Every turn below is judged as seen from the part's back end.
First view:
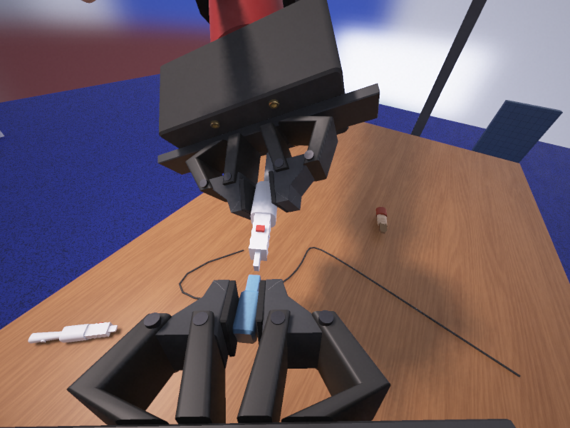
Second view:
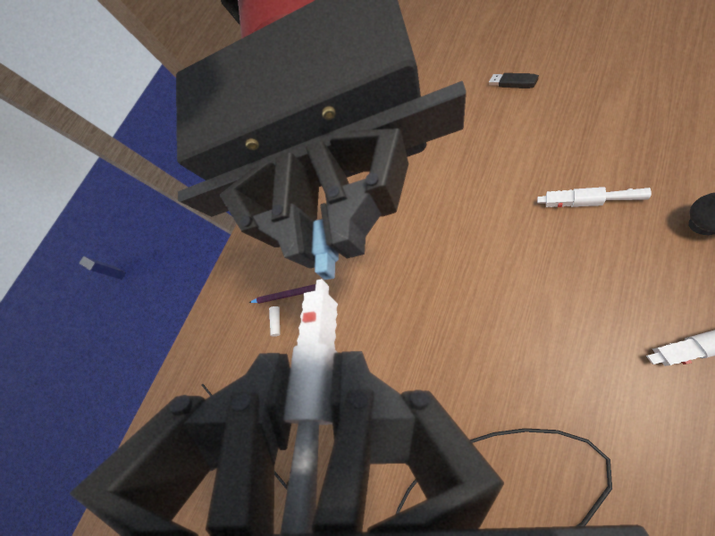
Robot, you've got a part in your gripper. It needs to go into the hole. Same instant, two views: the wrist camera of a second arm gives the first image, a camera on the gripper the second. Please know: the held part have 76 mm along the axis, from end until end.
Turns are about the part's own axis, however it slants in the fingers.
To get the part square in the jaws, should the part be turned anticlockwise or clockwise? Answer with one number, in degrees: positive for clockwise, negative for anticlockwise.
22
